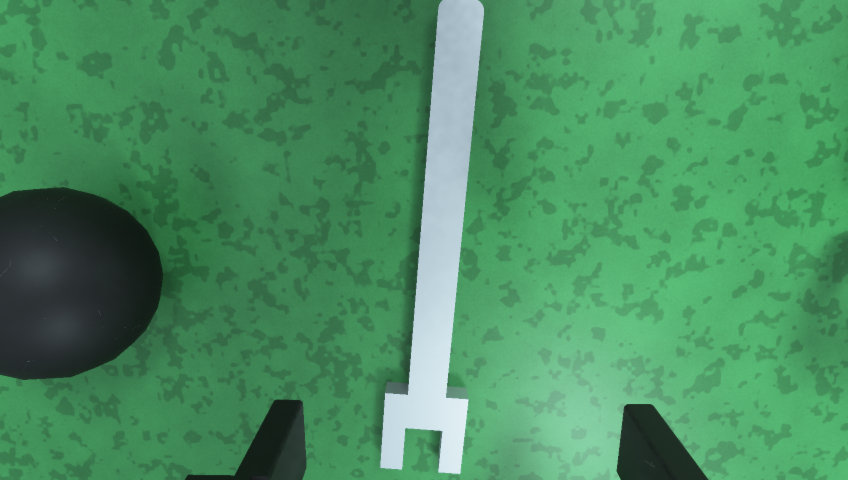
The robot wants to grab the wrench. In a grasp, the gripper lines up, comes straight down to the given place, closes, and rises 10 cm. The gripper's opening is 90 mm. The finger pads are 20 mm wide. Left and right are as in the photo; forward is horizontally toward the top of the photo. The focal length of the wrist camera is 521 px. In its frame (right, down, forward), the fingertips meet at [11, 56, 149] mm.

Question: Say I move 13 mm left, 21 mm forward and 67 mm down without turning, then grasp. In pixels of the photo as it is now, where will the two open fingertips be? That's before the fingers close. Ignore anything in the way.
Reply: [307, 286] and [532, 288]

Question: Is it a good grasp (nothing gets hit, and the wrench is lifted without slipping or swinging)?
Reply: Yes.

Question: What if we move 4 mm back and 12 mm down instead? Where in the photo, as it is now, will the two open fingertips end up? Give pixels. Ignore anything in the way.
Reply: [314, 422] and [604, 425]

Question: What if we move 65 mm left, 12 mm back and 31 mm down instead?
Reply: [144, 408] and [400, 411]
